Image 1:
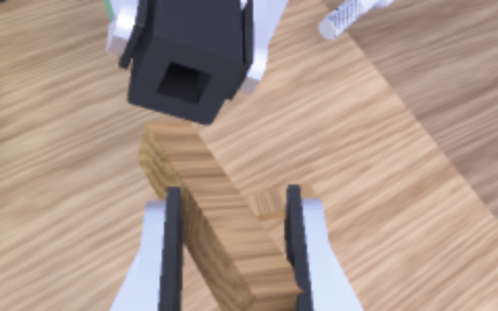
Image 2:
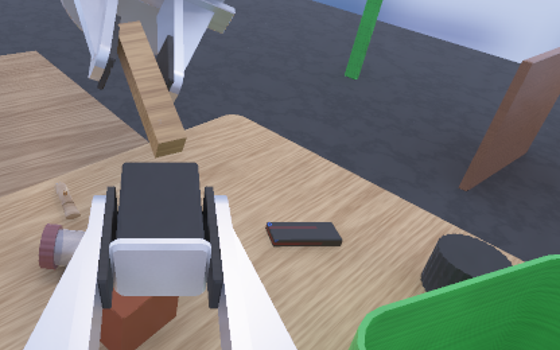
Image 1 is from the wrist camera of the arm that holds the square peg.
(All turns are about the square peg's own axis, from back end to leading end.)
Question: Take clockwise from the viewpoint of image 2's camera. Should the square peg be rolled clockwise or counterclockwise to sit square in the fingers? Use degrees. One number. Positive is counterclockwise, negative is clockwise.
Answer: -17
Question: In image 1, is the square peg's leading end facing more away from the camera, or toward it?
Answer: away
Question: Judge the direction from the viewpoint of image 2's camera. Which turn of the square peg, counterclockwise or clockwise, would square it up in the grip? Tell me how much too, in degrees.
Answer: 17° clockwise
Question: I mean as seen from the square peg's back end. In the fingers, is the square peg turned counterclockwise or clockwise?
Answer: clockwise
